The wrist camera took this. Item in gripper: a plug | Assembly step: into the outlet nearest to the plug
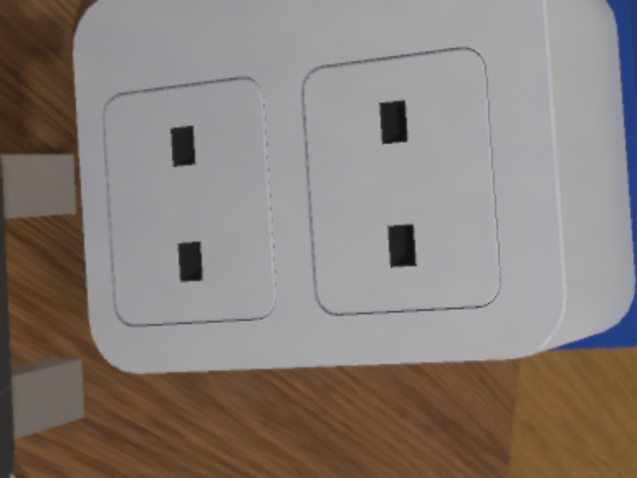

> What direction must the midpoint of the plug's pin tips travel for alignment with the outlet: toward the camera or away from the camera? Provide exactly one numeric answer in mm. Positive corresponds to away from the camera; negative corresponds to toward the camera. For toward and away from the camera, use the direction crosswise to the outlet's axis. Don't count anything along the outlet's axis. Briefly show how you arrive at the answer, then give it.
Tip at (66, 285), outlet at (397, 183)
Gap along the axis ≈ 84.8 mm
Pushed straight in, it lands at (404, 262)
Its miss has a component of 7.1 px toward the camera
Scale that way ≈ 5.13 px/mm
Offset = 7.1 / 5.13 = 1.4 mm
So: 1.4

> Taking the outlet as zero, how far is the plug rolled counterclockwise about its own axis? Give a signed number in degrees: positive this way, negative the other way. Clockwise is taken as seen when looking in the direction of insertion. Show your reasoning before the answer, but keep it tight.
Across its tip, its midline runs from (61, 154) to (72, 415)
Matched to the outlet, that would run from (53, 155) to (80, 415)
So it's rolled about 4° clockwise
So: -4

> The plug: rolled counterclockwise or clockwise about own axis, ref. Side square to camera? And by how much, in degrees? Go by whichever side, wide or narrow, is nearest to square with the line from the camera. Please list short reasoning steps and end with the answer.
Across its tip, its midline runs from (61, 154) to (72, 415)
Square to the camera, that would run from (46, 156) to (87, 415)
So it's rolled about 8° clockwise
So: 8 degrees clockwise

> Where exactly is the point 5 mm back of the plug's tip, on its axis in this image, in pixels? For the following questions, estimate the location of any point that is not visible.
(33, 291)

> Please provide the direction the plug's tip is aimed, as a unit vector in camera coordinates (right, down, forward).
[0.32, -0.06, 0.95]

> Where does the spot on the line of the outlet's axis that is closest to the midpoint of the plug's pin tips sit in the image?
(56, 157)
